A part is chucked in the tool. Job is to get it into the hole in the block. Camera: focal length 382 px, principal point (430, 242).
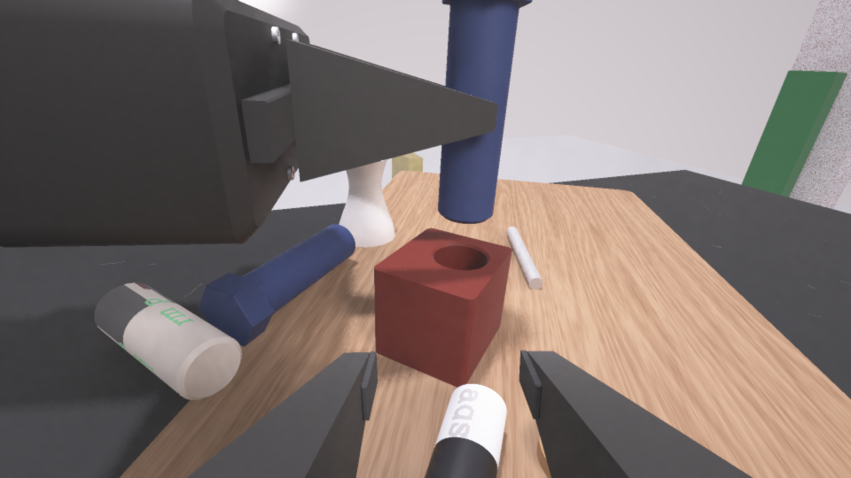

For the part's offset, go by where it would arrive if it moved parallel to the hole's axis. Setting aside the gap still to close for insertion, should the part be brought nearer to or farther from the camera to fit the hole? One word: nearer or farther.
nearer
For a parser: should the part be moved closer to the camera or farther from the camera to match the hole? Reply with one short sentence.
It should be moved closer to the camera.
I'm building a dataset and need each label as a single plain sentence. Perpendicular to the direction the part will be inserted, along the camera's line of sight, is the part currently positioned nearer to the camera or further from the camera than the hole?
It is positioned further from the camera.
